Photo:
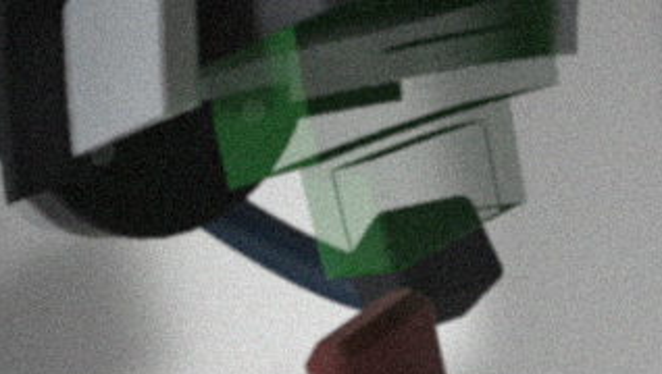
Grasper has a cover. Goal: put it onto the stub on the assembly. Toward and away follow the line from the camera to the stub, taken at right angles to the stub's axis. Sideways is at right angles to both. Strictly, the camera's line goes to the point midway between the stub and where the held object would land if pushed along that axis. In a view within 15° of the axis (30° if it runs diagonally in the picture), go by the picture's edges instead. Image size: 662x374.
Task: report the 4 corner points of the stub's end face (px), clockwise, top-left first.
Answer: [313, 344], [390, 290], [415, 288], [339, 342]
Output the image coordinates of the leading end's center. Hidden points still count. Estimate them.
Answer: [431, 236]
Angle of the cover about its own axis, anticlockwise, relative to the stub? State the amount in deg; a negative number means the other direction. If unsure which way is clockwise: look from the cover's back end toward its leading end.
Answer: -12
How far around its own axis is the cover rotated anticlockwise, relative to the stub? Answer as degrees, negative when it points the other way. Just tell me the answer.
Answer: -12
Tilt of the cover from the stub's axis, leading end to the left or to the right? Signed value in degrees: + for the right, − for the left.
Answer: 4
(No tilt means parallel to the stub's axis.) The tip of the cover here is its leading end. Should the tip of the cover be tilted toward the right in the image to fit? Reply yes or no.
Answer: no
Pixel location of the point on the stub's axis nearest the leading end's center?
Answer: [355, 260]
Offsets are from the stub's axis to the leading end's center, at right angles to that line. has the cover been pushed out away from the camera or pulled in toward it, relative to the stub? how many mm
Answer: pushed out away from the camera, 2.1 mm
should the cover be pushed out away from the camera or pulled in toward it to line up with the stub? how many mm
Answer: pulled in toward the camera, 2.1 mm
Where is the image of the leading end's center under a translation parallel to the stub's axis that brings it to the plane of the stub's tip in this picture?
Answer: [440, 289]
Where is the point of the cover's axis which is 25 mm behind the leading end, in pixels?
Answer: [392, 33]
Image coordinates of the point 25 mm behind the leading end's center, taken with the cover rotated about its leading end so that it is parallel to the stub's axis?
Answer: [406, 29]
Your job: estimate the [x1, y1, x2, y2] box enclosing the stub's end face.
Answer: [313, 288, 415, 344]
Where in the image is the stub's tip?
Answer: [366, 314]
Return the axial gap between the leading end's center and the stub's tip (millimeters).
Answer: 6.7 mm
